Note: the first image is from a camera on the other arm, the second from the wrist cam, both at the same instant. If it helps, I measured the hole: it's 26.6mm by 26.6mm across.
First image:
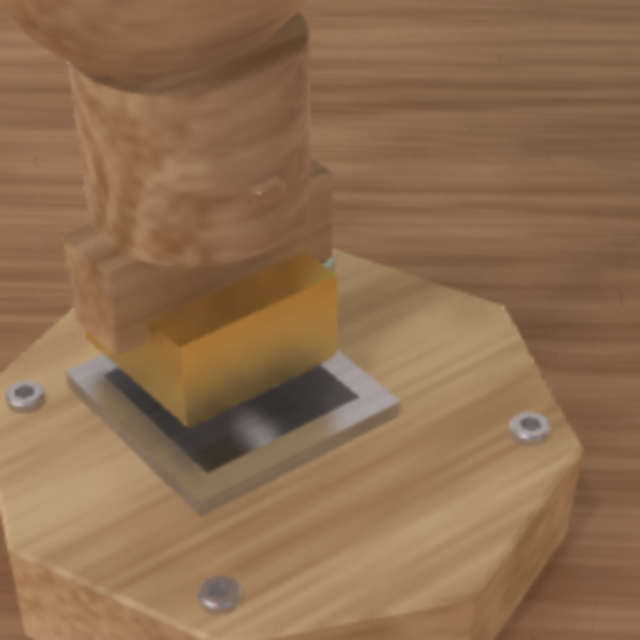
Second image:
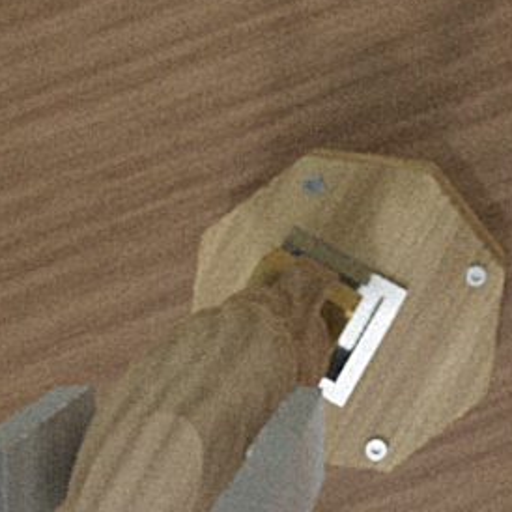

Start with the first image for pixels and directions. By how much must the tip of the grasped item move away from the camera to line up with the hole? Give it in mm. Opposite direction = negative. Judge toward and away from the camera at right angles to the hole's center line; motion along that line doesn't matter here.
-3.8
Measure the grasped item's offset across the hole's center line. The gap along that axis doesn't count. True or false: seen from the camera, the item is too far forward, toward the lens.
False
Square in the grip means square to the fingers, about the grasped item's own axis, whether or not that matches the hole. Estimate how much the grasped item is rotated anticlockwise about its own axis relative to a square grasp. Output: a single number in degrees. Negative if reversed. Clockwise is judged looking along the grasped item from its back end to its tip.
-30
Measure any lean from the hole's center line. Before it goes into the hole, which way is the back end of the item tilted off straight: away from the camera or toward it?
The back end is tilted 2° away from the camera.
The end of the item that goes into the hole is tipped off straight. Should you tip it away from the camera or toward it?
away
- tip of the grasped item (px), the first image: [210, 352]
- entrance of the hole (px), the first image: [230, 385]
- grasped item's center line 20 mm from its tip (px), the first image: [201, 227]
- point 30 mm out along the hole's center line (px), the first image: [223, 199]
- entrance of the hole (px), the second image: [316, 317]
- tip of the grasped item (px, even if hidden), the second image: [297, 313]
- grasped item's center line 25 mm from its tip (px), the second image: [263, 352]
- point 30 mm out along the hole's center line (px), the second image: [282, 368]
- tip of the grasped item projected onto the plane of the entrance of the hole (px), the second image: [301, 308]
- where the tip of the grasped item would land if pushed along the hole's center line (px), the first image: [211, 369]
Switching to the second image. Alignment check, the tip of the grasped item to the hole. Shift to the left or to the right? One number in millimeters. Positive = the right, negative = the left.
4.0
